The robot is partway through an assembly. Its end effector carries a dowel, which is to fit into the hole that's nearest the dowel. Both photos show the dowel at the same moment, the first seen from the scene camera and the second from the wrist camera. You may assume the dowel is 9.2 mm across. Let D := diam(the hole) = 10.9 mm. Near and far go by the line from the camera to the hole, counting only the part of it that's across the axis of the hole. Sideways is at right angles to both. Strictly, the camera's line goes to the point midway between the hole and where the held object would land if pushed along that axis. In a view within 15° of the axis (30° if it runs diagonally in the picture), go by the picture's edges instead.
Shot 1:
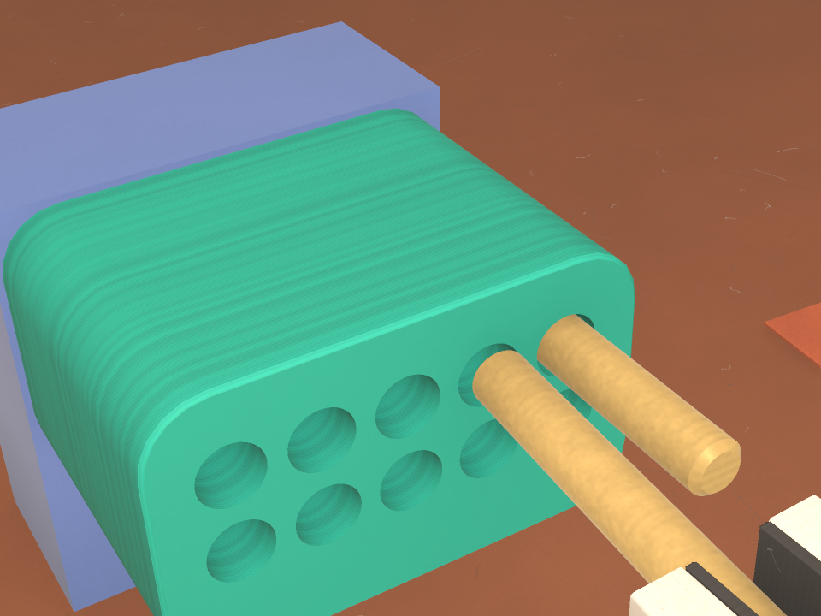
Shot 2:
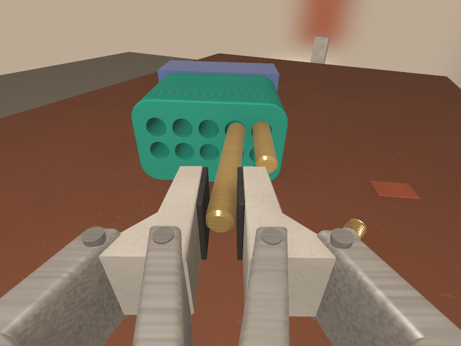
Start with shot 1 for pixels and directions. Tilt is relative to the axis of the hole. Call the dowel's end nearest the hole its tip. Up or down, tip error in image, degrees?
Up 3°
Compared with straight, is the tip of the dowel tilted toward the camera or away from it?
The tip is tilted 2° away from the camera.
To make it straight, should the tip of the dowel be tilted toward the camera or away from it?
The tip should be tilted 2° toward the camera.
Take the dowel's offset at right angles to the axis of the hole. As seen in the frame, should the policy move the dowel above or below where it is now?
Below
